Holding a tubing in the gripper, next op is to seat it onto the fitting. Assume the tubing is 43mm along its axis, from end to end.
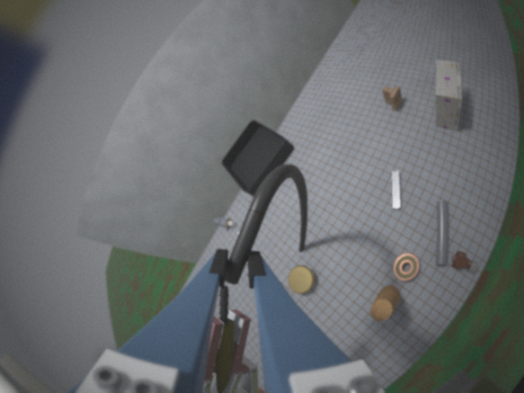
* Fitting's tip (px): (224, 286)
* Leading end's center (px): (229, 280)
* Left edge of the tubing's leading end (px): (221, 277)
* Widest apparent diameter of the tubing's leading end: 18 px
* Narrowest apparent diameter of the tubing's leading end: 5 px
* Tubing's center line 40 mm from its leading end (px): (254, 217)
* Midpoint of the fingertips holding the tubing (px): (238, 255)
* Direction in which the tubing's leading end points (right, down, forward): [-0.36, 0.92, -0.16]
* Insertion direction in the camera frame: [-0.06, 1.00, -0.07]
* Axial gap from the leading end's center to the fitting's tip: 4.3 mm
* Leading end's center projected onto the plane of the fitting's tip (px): (229, 287)
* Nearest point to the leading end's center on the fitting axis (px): (224, 280)

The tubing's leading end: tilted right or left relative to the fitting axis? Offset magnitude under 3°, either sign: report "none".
Left

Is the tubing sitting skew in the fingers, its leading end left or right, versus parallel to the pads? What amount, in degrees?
Left, 18°
